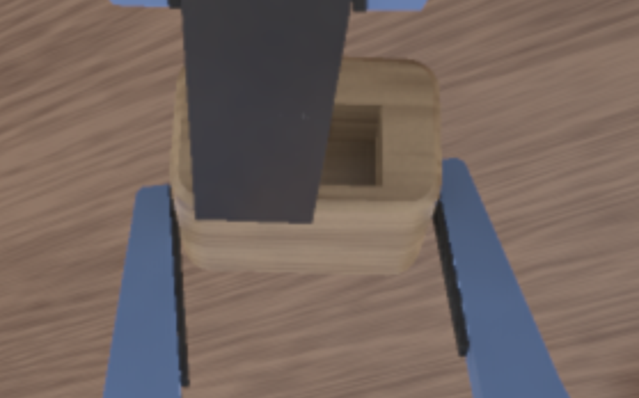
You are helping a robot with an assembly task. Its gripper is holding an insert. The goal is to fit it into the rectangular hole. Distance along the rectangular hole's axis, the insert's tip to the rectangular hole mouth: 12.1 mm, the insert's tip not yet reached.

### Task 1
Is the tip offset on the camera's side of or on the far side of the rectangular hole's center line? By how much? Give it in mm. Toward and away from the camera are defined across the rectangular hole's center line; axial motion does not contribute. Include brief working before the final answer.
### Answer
Tip at (255, 182), rectangular hole at (325, 143)
Gap along the axis ≈ 12.1 mm
Pushed straight in, it lands at (256, 207)
Its miss has a component of 65.5 px towards the camera
Scale that way ≈ 5.59 px/mm
Offset = 65.5 / 5.59 = 11.7 mm
Answer: Camera's side, 11.7 mm
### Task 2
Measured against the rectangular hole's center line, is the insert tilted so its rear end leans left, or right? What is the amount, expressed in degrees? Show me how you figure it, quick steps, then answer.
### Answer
Tip at (255, 182)
50 mm back along its center line: (263, 42)
If it were straight, that would be at (251, 48)
The difference has a component of 11.7 px right
At about 7.98 px/mm, that's 11.7 / 7.98 = 1.5 mm
Its rear end leans asin(1.5 / 50) = 2° that way, so its tip points left
Answer: Right, 2 degrees
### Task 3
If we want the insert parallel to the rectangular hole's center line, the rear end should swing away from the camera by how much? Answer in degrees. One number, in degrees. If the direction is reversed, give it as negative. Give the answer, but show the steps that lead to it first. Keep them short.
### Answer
Tip at (255, 182)
50 mm back along its center line: (263, 42)
If it were straight, that would be at (251, 48)
The difference has a component of 7.0 px away from the camera
At about 7.19 px/mm, that's 7.0 / 7.19 = 1.0 mm
Its rear end leans asin(1.0 / 50) = 1° that way, so its tip points towards the camera
Answer: -1
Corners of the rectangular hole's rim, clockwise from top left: (269, 102), (382, 105), (382, 186), (266, 183)
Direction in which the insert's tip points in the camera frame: [-0.08, 0.48, 0.87]
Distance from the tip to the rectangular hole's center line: 16.2 mm
